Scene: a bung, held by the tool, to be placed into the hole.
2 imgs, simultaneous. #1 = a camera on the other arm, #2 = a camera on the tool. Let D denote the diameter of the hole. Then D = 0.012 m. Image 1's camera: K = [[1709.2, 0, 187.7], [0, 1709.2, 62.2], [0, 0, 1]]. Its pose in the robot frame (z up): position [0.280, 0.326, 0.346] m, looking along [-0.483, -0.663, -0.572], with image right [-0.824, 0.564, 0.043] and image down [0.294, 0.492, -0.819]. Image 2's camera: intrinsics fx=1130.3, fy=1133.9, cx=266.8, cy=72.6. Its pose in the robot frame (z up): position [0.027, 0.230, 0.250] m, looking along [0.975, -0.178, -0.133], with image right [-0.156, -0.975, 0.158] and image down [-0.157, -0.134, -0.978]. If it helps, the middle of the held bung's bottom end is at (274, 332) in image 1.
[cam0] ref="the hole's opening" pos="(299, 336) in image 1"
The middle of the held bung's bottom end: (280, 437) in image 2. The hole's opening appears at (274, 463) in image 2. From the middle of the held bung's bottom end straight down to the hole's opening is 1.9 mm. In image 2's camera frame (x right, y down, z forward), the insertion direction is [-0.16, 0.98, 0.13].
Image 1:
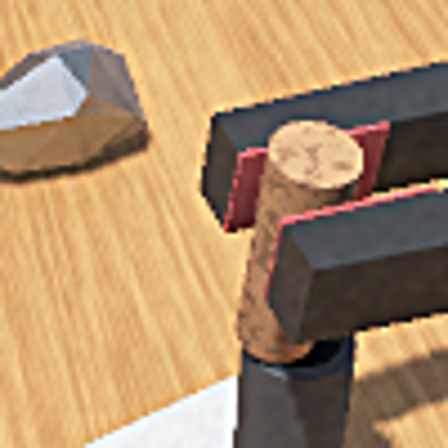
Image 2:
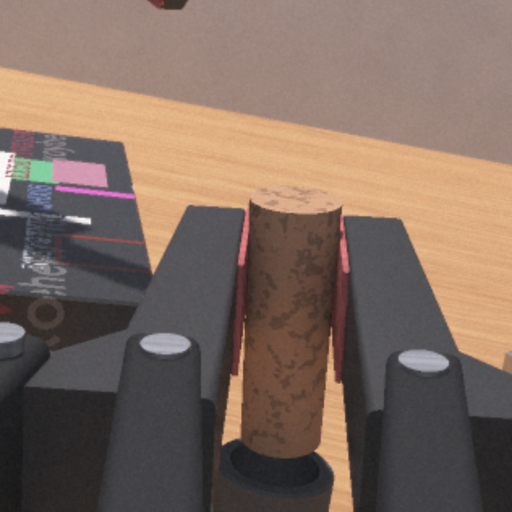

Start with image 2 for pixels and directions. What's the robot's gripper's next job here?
Tilt the bung's back end 6° right and 3° away from the camera, pivoting on its tip. Move the bung 0.4 cm toward the camera. Then guide it straight in.
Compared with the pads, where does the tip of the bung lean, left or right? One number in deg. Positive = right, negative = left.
0
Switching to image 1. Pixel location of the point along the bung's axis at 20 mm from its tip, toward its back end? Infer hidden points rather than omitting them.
(298, 229)
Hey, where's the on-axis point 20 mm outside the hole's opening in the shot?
(312, 226)
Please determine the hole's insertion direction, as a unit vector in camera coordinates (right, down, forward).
[-0.04, 0.82, 0.57]
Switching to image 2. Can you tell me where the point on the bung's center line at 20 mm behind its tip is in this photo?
(289, 296)
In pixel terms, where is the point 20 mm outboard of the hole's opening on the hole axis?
(299, 319)
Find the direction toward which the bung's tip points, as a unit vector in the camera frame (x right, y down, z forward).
[-0.06, 0.98, 0.18]
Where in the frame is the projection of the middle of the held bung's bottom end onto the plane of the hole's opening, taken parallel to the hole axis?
(278, 450)
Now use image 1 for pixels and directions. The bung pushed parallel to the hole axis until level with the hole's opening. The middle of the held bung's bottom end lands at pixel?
(273, 342)
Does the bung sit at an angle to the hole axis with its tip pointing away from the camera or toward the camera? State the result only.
Away
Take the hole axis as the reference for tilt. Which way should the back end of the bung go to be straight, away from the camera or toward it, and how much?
Away from the camera, 4 degrees.
